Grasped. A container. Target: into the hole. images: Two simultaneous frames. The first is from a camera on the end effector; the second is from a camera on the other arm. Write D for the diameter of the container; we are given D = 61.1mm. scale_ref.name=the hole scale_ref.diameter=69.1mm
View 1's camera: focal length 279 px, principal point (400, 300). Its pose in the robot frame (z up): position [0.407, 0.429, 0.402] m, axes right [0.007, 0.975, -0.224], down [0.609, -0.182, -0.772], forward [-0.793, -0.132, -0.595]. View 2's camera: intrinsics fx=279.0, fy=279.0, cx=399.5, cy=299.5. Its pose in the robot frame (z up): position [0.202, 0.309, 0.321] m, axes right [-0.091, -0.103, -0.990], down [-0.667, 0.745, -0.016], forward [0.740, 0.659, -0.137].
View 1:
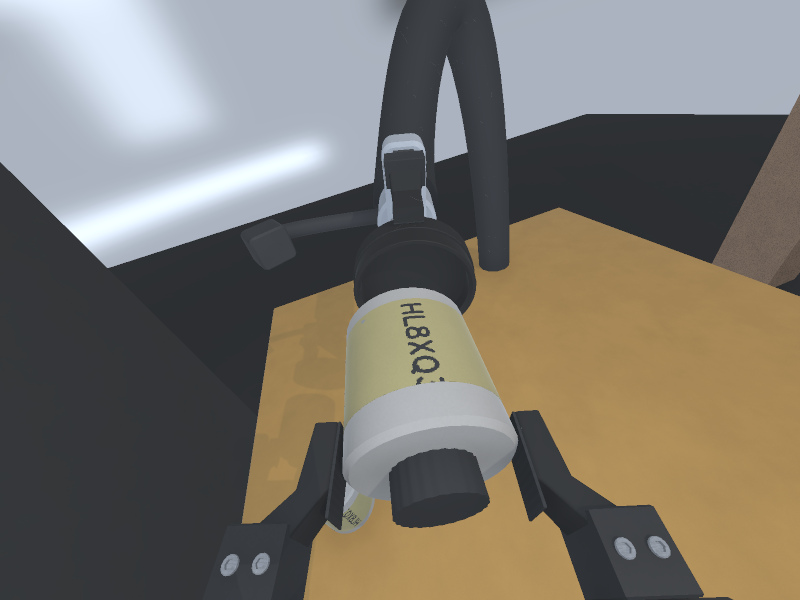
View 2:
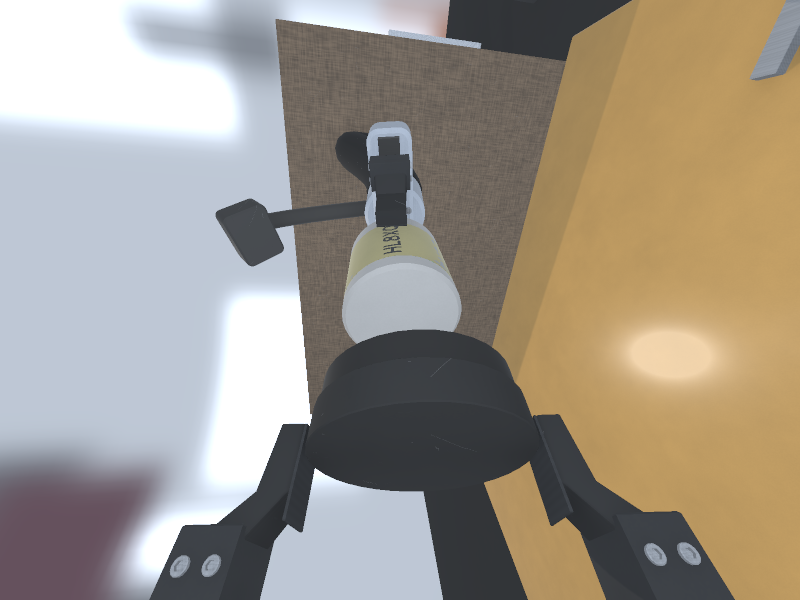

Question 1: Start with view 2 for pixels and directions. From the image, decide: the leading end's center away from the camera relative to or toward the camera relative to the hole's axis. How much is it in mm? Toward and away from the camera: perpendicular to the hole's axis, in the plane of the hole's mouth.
7.2 mm toward
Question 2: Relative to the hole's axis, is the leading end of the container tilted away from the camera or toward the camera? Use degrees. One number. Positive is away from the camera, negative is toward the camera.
-6
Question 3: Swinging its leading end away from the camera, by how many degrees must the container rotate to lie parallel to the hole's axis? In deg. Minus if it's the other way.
+6
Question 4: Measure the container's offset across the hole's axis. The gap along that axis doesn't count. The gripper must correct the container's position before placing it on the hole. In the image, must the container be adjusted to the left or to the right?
To the right
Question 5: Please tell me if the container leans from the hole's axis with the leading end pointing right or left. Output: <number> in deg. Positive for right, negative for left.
+4
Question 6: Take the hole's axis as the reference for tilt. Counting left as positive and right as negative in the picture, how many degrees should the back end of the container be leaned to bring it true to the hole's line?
-4°
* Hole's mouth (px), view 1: (414, 294)
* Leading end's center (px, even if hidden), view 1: (405, 332)
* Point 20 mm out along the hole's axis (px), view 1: (417, 316)
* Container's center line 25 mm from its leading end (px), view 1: (413, 370)
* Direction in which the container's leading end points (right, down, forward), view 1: [-0.13, -0.61, 0.78]
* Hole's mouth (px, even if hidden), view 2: (416, 390)
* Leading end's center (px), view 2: (402, 318)
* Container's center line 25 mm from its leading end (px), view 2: (399, 291)
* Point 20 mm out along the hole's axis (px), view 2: (414, 352)
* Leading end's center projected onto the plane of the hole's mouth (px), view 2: (404, 381)
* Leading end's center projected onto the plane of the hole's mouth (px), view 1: (403, 289)
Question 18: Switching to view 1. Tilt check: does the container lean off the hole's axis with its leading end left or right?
Left
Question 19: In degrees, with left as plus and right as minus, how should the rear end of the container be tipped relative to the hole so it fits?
+6°
